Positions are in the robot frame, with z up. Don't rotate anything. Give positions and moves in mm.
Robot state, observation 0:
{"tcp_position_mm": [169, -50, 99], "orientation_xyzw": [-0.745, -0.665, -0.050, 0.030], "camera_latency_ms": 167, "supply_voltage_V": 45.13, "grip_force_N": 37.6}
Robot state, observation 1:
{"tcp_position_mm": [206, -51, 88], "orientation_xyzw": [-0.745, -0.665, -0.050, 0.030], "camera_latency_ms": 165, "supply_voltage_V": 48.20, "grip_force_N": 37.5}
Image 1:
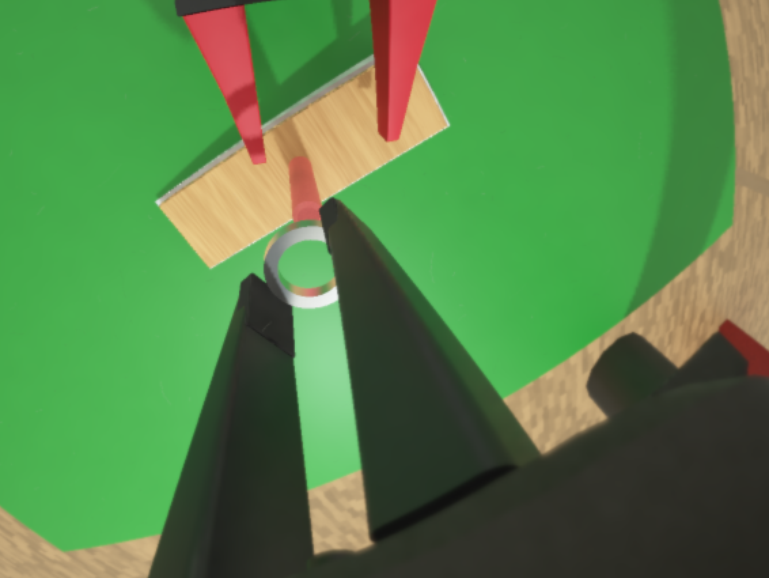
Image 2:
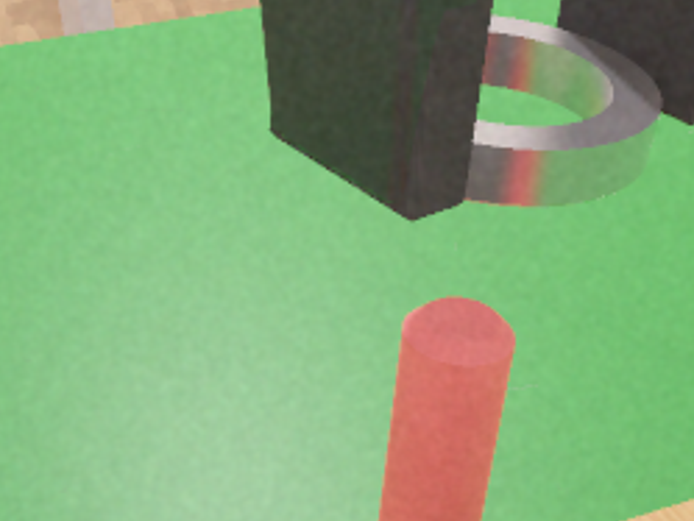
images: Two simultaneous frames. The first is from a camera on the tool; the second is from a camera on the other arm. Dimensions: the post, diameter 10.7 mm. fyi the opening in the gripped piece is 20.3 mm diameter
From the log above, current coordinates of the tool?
[206, -51, 88]
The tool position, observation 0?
[169, -50, 99]
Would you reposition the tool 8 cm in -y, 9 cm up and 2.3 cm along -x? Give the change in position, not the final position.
[-23, -80, 90]
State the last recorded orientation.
[-0.745, -0.665, -0.050, 0.030]
